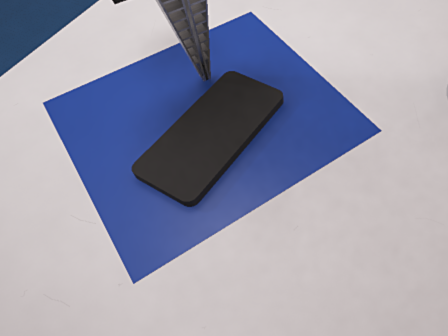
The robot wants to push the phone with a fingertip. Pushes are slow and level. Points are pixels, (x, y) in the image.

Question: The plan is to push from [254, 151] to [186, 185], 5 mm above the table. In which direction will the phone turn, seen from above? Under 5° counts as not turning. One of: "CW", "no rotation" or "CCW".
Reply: CW

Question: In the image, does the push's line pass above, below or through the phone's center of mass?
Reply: Below it

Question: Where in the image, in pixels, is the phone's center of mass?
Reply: [212, 131]

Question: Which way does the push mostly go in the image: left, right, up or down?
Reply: left
